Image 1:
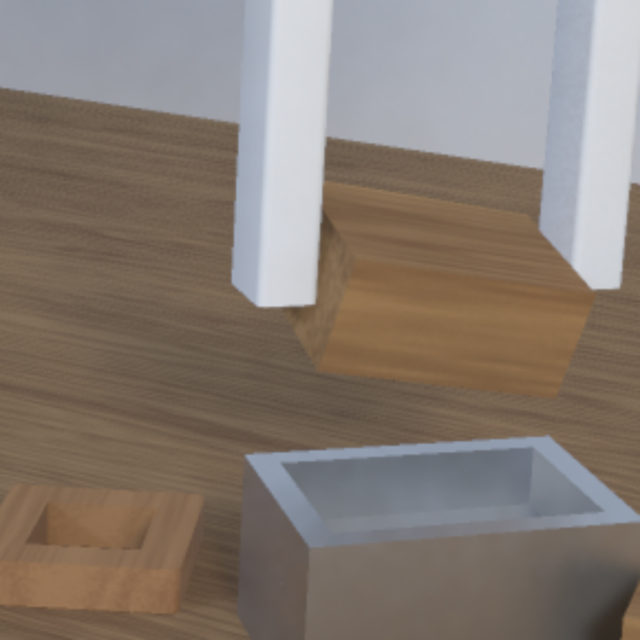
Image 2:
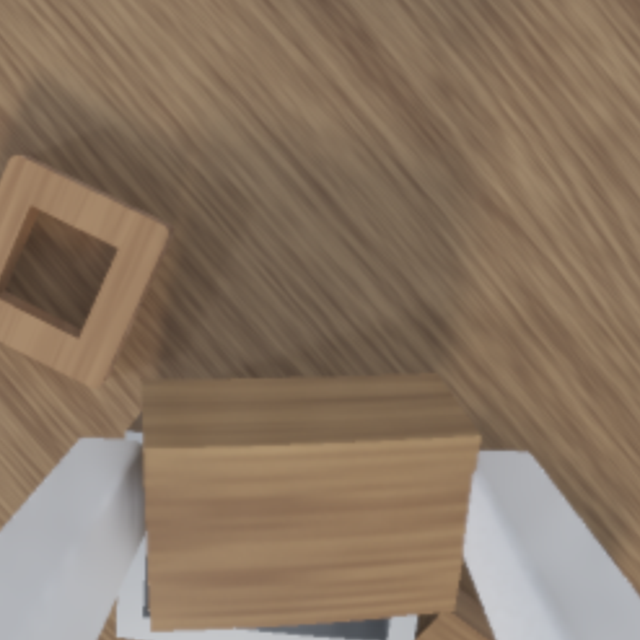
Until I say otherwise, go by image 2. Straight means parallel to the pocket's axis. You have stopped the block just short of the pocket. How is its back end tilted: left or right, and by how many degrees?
Right, 11°
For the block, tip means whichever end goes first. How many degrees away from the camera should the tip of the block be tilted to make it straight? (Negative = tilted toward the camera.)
13°
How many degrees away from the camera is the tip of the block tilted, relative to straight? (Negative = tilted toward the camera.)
-13°
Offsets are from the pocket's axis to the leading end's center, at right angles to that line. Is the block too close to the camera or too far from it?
Too close
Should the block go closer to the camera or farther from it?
Farther
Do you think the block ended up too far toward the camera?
Yes
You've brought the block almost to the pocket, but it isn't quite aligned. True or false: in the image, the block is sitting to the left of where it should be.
False
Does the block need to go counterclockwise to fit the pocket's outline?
No
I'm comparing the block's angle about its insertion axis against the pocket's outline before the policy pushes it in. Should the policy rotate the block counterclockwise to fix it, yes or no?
No.
